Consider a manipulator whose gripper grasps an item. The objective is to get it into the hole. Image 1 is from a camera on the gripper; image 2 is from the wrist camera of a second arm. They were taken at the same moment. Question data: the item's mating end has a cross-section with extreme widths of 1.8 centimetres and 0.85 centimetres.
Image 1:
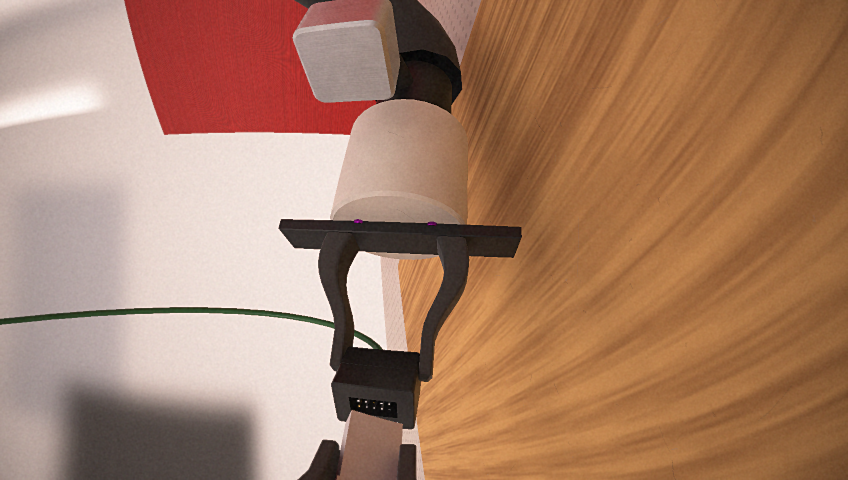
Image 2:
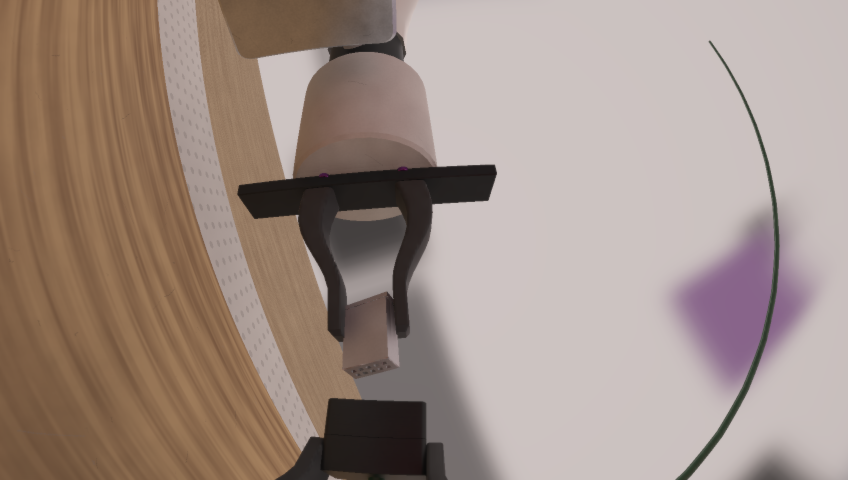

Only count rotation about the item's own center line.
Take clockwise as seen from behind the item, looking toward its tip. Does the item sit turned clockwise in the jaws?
yes
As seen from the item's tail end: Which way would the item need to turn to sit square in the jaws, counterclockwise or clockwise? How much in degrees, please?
counterclockwise, 22 deg
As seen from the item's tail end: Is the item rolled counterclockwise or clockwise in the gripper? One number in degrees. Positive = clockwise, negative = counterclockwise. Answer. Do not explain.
22
